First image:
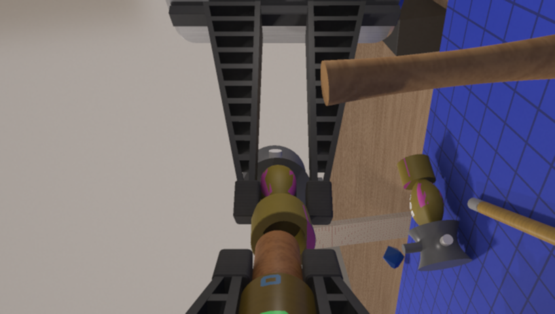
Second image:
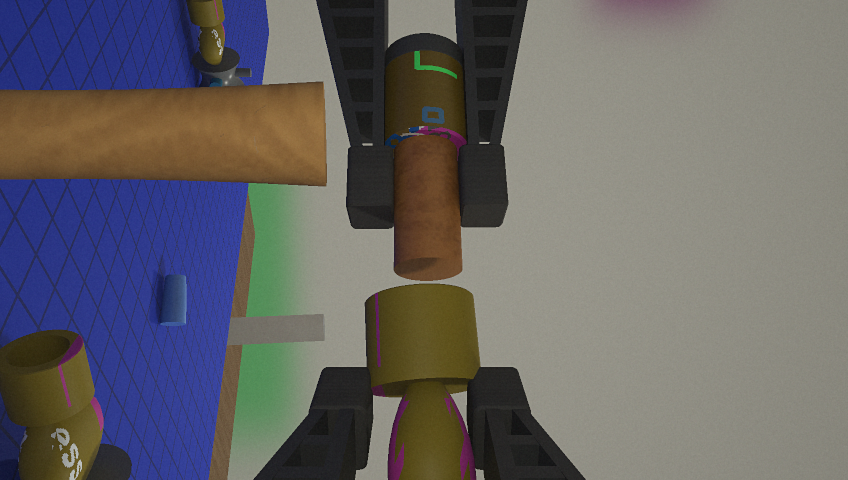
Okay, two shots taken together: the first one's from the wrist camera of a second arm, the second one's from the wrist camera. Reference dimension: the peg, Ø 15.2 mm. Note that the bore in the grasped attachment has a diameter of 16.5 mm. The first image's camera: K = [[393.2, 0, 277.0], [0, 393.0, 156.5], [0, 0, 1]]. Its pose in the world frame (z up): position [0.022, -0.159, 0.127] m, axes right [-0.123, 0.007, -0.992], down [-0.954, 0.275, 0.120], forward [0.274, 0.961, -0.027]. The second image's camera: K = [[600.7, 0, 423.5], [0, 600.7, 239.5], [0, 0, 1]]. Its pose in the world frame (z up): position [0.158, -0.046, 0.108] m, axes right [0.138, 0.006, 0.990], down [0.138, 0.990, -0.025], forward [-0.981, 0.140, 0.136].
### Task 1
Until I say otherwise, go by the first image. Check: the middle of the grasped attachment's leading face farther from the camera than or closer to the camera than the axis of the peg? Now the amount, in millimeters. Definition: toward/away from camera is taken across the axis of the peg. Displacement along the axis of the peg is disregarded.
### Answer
0.3 mm farther
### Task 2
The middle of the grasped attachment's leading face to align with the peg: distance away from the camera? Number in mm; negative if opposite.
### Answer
-0.3
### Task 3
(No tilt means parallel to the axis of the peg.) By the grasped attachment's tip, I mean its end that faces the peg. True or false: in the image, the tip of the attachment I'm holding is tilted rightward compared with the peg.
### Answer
True
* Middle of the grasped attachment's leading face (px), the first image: (283, 242)
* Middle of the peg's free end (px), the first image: (277, 250)
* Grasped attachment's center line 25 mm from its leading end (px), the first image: (279, 214)
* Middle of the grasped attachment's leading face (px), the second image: (419, 300)
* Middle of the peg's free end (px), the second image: (428, 269)
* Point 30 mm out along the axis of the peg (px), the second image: (431, 409)
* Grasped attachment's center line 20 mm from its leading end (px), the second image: (425, 394)
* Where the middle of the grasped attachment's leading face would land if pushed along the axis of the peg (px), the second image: (418, 270)
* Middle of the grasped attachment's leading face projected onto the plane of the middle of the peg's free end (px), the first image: (283, 251)
